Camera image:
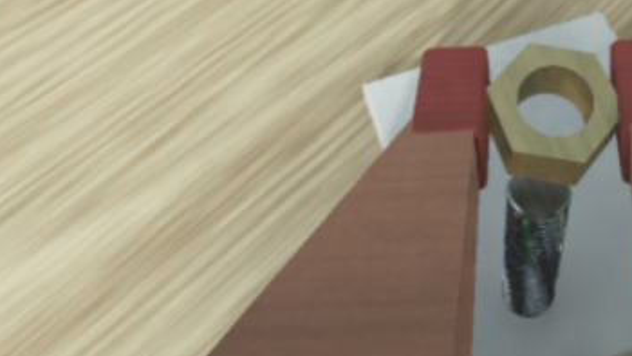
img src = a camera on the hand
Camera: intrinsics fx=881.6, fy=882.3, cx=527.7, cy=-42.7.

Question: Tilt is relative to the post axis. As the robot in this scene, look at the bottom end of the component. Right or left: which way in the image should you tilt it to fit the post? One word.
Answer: right
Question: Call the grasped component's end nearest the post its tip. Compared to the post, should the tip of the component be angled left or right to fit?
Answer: Right.
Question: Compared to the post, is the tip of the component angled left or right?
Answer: Left.
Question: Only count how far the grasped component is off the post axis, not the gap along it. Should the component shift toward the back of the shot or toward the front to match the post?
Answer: Toward the front
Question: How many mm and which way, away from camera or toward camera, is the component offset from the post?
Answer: 2 mm away from the camera.
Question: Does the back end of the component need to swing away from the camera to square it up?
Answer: Yes
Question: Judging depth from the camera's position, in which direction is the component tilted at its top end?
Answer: Toward the camera's position
